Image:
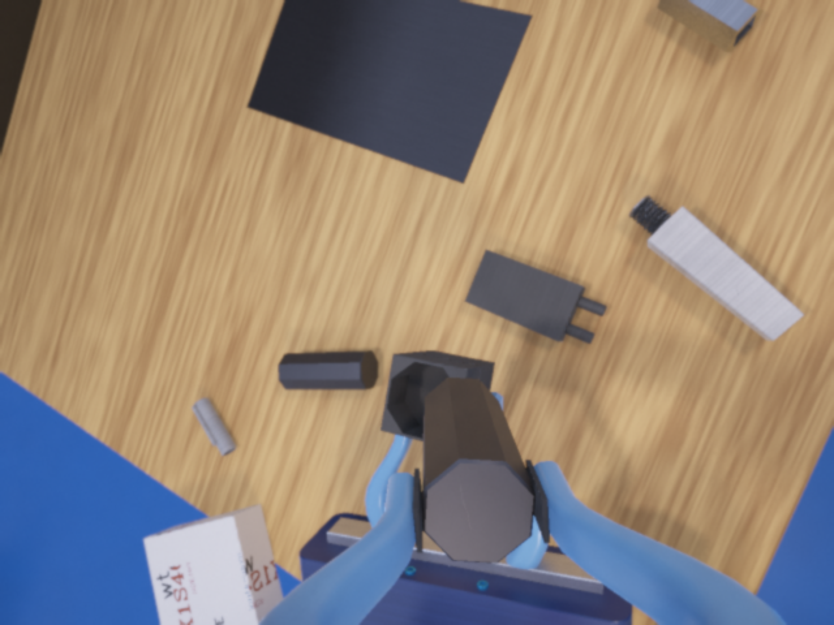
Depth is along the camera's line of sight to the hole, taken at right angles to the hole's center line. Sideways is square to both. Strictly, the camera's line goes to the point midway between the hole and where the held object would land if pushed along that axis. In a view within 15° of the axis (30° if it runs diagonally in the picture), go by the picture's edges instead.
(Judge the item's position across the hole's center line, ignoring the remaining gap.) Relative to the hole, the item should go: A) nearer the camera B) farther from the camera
B

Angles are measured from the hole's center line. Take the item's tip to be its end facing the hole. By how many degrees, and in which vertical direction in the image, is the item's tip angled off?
18.6° up

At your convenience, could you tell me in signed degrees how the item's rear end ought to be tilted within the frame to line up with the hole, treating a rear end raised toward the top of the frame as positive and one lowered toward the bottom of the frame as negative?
+18.6°

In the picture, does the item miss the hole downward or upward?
It misses downward in the picture.

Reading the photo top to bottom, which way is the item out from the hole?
Toward the bottom

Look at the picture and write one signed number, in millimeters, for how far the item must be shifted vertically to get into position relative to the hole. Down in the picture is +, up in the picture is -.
-9.4 mm

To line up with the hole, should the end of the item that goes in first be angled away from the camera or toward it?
toward

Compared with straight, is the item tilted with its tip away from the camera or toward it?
It's tilted with its tip away from the camera.
